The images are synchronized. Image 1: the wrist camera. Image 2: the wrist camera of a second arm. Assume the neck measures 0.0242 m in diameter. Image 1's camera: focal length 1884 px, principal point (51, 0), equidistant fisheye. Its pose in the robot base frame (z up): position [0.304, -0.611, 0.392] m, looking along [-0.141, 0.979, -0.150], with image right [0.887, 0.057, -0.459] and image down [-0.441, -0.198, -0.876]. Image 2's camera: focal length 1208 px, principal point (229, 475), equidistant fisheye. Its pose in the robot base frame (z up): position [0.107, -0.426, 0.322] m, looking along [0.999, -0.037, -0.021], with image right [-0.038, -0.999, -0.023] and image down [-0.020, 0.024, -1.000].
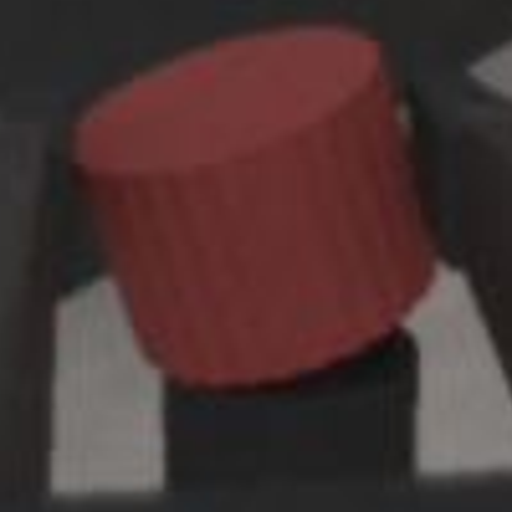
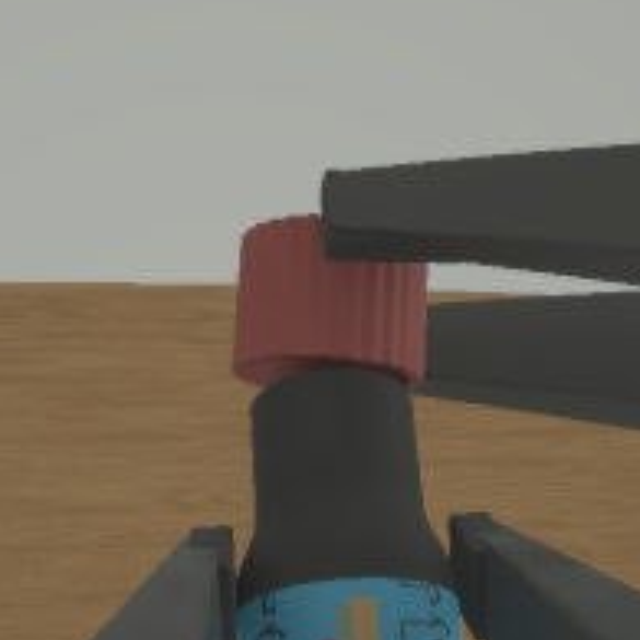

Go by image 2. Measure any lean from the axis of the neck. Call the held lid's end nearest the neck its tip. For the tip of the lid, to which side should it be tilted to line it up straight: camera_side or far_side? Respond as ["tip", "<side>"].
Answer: ["tip", "camera_side"]
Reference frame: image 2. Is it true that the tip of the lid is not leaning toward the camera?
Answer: Yes
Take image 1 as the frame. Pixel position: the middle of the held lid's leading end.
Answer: (287, 298)
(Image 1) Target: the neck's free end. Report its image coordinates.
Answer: (289, 344)
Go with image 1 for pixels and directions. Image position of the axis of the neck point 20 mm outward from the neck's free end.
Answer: (285, 137)
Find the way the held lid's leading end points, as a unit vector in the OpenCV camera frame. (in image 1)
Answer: [0.32, 0.91, 0.27]
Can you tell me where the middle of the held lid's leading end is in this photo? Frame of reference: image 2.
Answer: (327, 377)
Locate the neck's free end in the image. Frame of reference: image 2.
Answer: (330, 404)
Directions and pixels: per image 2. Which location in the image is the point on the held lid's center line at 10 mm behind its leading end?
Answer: (330, 313)
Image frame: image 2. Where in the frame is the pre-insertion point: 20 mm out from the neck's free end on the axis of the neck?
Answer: (321, 290)
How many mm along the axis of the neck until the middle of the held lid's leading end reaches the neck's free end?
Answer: 4 mm
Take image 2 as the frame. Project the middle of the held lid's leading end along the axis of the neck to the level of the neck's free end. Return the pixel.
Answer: (329, 404)
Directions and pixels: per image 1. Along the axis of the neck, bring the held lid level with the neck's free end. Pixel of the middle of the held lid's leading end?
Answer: (288, 343)
